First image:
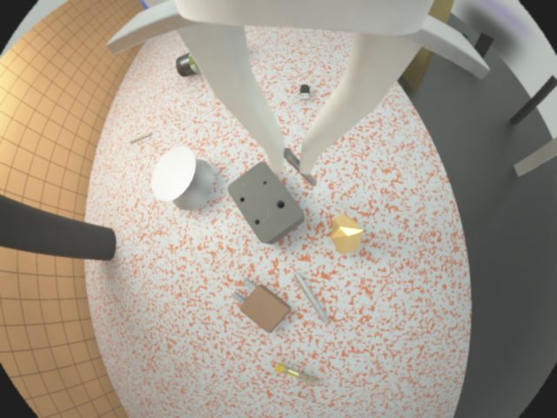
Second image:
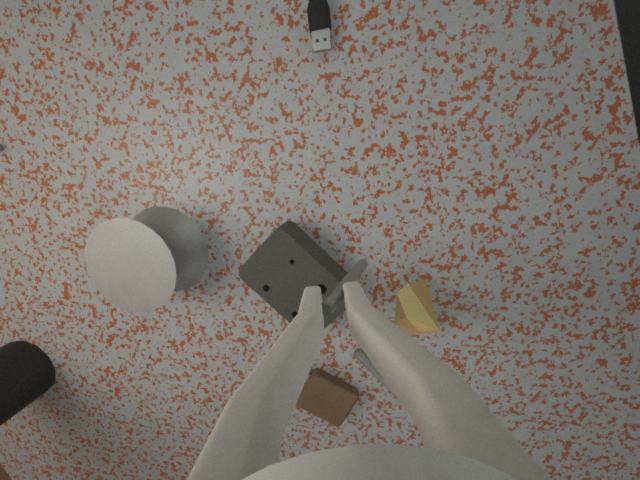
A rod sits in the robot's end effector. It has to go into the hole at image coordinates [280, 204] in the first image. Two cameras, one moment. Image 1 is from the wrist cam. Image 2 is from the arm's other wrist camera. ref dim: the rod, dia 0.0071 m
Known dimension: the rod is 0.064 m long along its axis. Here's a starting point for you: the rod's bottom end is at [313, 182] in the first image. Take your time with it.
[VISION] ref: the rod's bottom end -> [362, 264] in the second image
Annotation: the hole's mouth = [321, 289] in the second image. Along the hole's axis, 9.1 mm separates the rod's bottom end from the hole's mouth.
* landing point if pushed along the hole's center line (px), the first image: [313, 185]

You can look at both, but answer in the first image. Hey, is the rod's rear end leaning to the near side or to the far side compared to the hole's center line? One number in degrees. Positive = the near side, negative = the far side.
-5

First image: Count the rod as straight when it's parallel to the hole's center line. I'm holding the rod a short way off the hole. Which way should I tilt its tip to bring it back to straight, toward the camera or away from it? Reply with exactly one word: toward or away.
away
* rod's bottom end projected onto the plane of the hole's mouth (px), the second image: [362, 259]
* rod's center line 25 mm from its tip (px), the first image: [304, 173]

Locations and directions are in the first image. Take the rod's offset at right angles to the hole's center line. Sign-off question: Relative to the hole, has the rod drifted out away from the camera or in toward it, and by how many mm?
Out away from the camera, 8 mm

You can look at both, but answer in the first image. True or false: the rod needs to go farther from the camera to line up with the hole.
False
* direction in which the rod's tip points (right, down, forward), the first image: [0.44, 0.21, 0.87]

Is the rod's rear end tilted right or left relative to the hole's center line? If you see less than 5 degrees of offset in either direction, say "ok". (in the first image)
left
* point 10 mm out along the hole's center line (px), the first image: [279, 201]
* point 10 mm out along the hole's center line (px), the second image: [319, 295]

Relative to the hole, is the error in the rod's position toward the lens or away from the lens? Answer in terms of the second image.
Toward the lens

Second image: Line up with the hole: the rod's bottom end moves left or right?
left

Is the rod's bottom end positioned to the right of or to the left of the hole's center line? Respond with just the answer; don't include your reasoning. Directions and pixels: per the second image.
right

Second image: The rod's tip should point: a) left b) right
a
